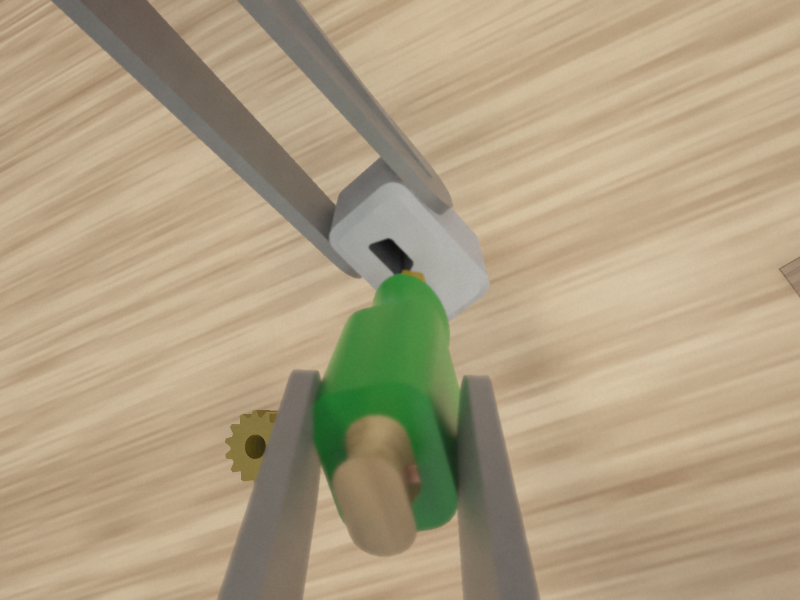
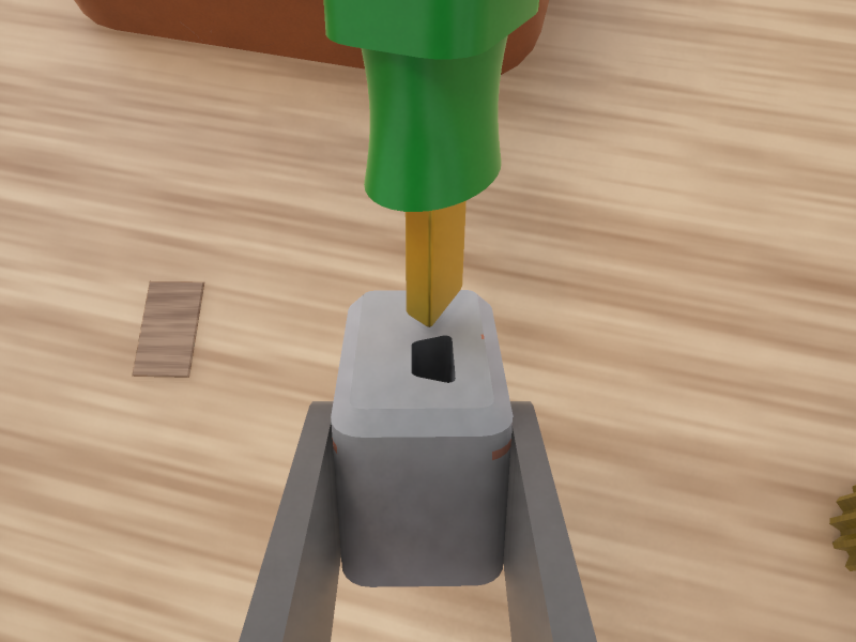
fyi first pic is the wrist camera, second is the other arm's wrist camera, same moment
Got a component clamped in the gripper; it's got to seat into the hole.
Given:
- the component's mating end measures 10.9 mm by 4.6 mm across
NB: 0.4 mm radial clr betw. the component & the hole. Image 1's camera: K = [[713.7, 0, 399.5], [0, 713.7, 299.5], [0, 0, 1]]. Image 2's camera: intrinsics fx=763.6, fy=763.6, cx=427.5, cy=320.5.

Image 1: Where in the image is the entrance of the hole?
[393, 257]

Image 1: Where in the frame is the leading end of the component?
[417, 290]

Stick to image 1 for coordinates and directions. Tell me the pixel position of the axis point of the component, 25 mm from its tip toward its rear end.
[408, 337]

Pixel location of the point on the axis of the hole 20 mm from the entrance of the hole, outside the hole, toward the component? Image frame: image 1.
[393, 298]

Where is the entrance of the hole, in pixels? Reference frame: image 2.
[432, 358]

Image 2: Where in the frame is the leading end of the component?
[432, 303]

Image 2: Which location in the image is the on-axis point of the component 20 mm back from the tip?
[434, 168]

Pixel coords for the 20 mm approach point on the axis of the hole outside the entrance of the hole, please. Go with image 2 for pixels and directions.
[433, 211]

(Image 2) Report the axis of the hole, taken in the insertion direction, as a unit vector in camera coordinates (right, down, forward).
[0.00, 0.88, 0.48]

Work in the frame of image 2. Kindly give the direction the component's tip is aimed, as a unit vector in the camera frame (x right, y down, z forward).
[-0.01, 0.80, 0.60]

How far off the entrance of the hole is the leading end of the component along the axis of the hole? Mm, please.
4 mm

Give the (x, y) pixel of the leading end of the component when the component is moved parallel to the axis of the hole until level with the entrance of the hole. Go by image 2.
[432, 326]

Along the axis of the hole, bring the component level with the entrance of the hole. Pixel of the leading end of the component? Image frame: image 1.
[417, 282]

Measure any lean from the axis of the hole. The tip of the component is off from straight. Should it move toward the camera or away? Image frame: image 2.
toward

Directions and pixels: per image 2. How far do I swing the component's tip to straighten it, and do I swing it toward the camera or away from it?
8.1°, toward the camera

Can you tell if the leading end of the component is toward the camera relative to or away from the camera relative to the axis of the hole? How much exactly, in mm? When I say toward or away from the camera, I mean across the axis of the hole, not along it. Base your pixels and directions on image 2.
away, 8 mm

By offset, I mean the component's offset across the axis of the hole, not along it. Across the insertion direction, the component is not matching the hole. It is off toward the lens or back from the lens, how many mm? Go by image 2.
Back from the lens, 8 mm.

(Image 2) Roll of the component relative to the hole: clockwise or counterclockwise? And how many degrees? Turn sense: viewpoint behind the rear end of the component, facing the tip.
clockwise, 26.2°

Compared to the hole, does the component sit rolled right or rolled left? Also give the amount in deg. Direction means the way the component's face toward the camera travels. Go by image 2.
left, 26.2°

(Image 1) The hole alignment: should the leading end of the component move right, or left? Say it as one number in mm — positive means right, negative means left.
-5

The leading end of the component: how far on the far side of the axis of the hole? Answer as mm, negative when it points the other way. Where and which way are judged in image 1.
+7

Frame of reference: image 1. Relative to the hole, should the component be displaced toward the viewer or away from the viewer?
Toward the viewer
